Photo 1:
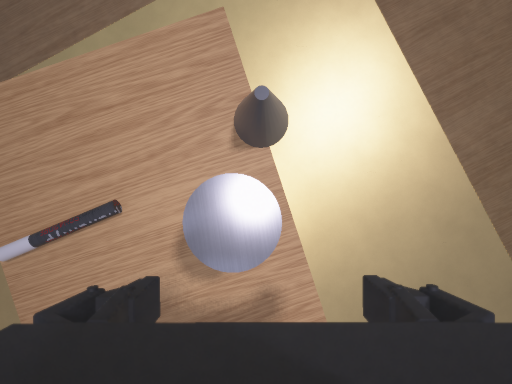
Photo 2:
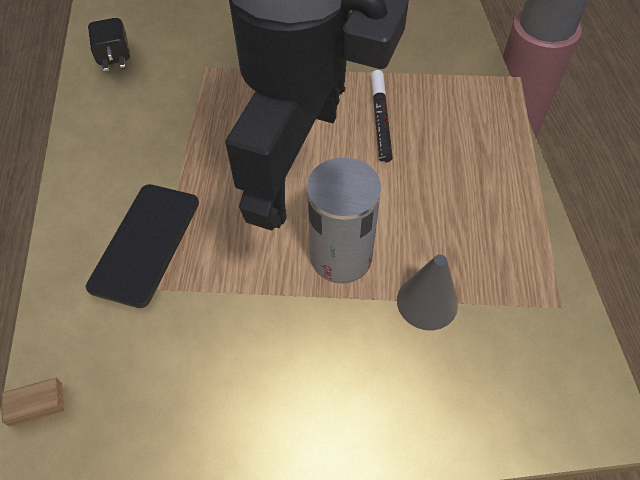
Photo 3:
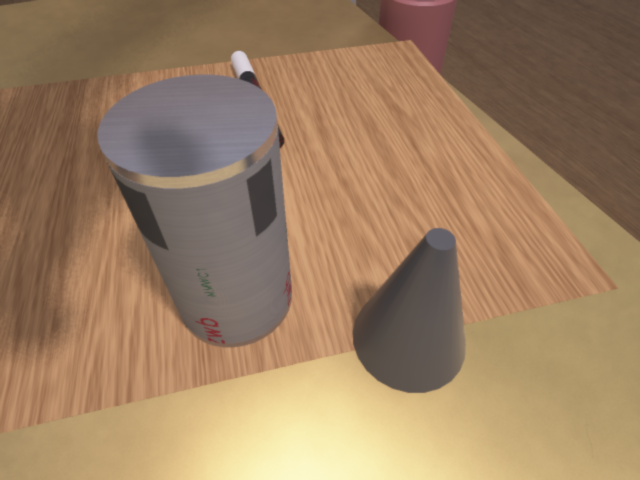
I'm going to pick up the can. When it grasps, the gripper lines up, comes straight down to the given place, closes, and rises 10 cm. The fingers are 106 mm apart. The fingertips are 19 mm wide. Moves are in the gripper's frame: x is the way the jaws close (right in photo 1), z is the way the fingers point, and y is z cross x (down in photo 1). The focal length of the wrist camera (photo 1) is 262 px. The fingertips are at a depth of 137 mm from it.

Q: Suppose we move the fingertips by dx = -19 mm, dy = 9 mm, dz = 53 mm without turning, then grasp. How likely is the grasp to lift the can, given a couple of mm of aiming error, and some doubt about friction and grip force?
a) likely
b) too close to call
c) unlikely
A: c

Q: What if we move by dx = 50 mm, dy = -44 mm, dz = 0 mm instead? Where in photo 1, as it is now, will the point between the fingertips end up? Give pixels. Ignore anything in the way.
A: (356, 212)

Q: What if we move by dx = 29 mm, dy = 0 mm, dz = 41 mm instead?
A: (303, 271)

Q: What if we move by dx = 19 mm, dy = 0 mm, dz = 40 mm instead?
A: (288, 272)

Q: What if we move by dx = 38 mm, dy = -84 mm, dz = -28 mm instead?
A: (350, 121)
